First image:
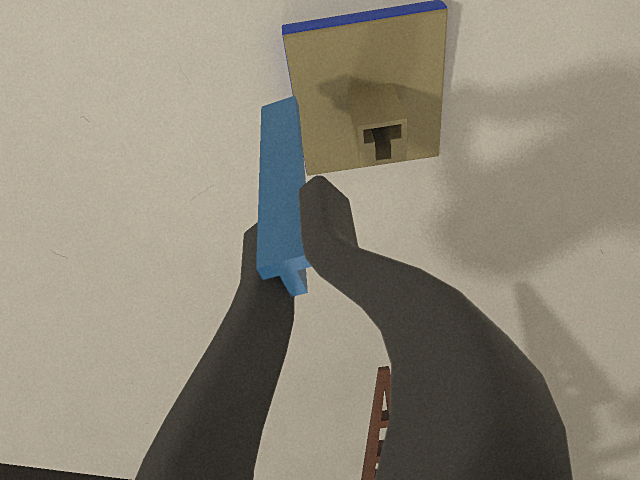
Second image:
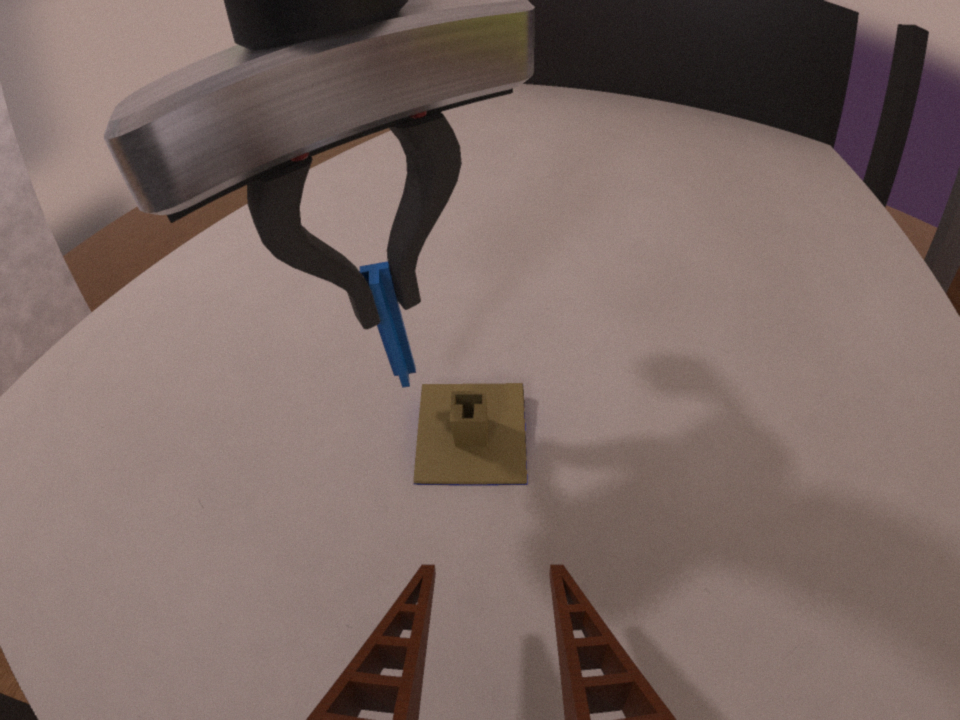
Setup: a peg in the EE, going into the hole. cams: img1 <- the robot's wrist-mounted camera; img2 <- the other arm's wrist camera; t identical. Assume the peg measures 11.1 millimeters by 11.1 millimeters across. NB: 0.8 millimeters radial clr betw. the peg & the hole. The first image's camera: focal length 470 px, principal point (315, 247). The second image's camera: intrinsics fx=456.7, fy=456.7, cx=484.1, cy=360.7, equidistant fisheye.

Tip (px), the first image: (284, 116)
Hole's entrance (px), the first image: (383, 143)
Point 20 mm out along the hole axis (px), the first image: (394, 178)
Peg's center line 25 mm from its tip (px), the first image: (286, 160)
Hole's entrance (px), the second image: (468, 406)
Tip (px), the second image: (405, 377)
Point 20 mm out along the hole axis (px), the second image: (465, 382)
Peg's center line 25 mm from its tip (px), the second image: (395, 346)
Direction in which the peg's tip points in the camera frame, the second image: [0.03, 0.58, 0.82]
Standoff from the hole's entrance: 0.5 mm
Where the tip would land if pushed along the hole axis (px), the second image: (405, 378)
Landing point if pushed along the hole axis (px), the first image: (284, 115)
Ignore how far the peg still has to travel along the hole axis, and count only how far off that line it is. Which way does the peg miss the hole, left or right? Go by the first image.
left
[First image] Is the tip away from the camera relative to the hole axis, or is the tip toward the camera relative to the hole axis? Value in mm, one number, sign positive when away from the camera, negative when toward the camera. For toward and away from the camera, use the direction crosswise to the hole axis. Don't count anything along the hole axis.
-17.8
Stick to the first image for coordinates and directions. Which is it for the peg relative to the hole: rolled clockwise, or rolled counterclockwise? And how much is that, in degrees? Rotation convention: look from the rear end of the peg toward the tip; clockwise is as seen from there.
10° counterclockwise
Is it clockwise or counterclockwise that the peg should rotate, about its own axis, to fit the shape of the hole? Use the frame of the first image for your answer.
Clockwise
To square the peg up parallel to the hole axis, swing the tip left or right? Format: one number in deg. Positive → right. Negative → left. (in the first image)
0
